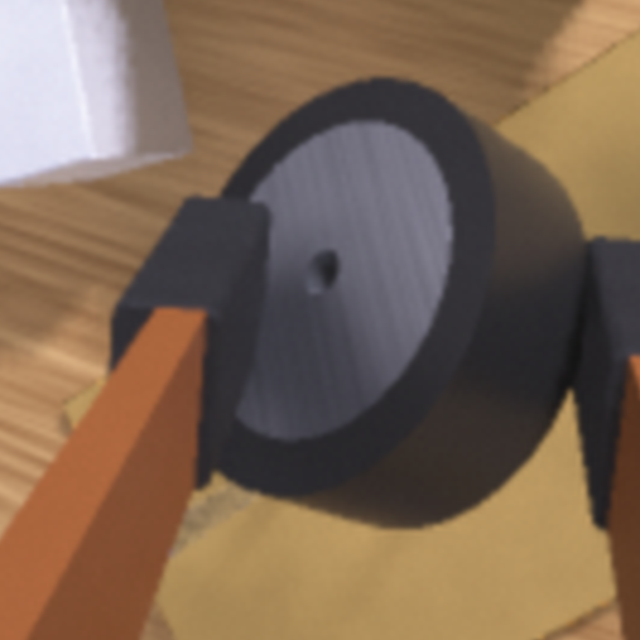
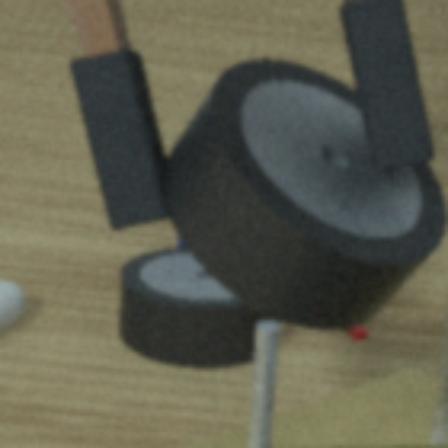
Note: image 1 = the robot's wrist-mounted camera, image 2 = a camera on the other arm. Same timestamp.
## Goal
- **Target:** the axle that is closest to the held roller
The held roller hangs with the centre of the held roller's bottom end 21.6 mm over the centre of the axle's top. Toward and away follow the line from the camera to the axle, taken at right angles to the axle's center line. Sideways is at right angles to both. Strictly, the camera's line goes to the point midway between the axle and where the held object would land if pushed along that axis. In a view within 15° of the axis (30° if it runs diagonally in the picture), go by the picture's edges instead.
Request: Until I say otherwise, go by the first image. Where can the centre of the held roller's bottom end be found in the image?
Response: (428, 321)

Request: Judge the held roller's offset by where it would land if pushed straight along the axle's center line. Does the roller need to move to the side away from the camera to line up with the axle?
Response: Yes

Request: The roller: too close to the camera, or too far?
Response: Too close

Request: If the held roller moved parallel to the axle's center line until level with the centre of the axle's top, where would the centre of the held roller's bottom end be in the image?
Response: (478, 294)

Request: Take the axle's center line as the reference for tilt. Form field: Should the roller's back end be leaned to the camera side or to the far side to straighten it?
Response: The back end should be leaned 8° to the camera side.

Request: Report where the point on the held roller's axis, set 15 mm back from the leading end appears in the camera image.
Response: (341, 280)

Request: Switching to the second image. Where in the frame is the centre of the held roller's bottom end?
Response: (279, 228)

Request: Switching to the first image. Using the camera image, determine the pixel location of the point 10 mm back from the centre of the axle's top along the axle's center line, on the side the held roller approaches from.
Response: (450, 370)

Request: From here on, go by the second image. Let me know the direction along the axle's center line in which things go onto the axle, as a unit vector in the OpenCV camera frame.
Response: [-0.10, 0.92, 0.37]

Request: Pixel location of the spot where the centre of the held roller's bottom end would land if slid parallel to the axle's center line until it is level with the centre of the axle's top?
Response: (270, 343)

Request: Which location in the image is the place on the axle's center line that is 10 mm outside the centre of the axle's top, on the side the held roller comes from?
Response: (273, 275)

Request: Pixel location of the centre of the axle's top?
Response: (269, 326)

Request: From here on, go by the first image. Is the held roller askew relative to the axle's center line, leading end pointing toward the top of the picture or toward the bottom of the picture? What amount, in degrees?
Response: Down, 32 degrees

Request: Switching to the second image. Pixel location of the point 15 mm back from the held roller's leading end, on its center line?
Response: (324, 169)

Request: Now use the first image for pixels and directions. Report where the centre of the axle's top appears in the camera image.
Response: (472, 354)

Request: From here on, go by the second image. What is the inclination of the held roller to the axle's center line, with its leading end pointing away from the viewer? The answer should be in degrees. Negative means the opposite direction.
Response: +21

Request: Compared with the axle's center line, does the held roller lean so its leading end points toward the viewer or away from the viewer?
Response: Away
